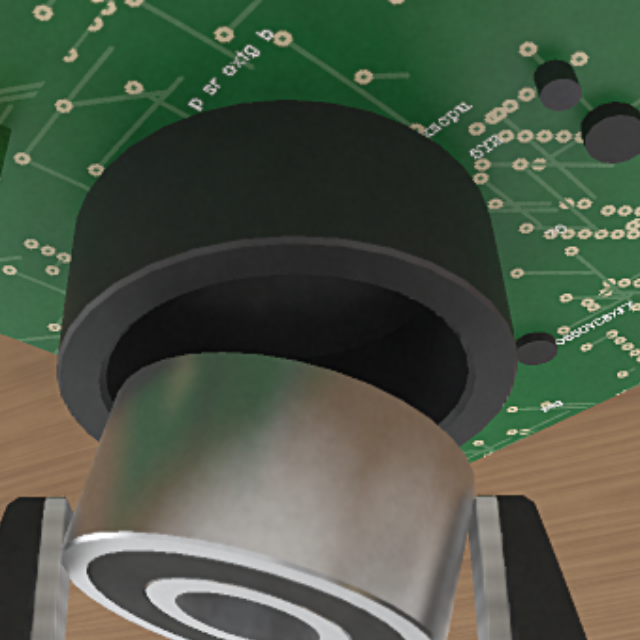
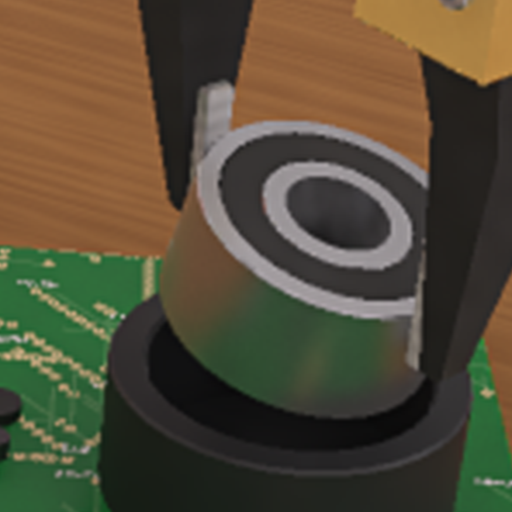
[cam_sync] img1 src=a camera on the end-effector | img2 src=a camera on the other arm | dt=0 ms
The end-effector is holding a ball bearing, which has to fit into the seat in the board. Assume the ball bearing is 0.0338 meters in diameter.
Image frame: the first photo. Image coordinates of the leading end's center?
(291, 459)
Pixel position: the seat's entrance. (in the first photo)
(287, 393)
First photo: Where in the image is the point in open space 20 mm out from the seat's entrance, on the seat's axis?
(293, 592)
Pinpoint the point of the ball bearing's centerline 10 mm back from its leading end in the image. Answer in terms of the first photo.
(264, 559)
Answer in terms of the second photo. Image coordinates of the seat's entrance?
(291, 363)
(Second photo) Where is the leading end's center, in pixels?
(296, 312)
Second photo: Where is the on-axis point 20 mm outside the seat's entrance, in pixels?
(310, 217)
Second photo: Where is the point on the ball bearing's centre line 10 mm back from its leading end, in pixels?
(322, 249)
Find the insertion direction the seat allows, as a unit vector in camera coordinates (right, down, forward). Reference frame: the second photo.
[-0.10, 0.92, 0.39]
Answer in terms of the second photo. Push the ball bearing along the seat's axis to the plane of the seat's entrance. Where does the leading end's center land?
(289, 363)
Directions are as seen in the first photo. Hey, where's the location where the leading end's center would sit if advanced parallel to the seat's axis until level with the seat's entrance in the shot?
(289, 393)
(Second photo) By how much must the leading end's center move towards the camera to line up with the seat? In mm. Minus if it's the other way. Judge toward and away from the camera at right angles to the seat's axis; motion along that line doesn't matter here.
0
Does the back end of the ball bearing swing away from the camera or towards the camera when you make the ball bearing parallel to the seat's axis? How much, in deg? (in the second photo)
9° away
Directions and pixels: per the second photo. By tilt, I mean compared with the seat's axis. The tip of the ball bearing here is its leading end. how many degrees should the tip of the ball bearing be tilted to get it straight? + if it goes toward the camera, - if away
+9°
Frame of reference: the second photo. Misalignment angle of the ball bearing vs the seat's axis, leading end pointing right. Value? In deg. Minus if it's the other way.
-12
